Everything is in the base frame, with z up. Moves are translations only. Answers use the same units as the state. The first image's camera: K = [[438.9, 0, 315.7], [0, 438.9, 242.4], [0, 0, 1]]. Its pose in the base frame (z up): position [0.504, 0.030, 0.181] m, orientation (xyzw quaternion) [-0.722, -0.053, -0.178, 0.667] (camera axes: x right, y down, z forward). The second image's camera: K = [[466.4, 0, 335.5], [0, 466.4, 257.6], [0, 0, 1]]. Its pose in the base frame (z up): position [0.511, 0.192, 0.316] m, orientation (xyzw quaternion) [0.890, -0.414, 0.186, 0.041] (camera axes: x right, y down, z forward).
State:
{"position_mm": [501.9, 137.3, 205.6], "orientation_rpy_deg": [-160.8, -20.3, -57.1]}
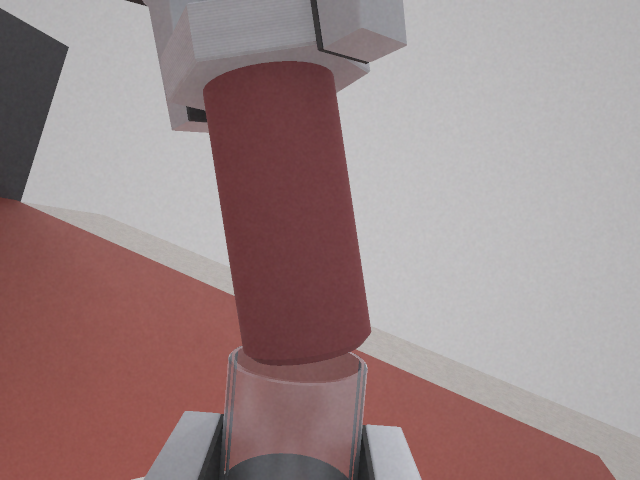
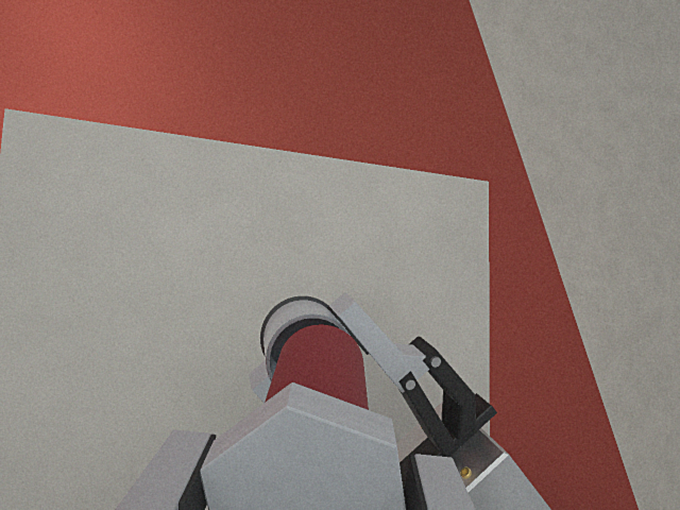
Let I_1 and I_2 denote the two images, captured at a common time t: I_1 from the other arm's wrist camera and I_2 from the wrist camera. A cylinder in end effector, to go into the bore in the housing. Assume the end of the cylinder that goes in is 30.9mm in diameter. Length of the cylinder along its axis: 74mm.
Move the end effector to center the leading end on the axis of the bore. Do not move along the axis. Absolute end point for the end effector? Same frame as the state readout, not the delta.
[500.2, 139.9, 205.0]
